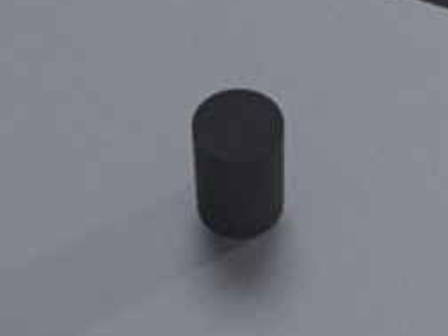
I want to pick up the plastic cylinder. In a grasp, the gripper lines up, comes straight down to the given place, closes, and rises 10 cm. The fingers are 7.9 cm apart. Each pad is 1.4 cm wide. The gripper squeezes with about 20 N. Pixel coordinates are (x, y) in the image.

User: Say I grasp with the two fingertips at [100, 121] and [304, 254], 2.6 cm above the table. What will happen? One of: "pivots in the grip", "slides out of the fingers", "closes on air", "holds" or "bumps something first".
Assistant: slides out of the fingers
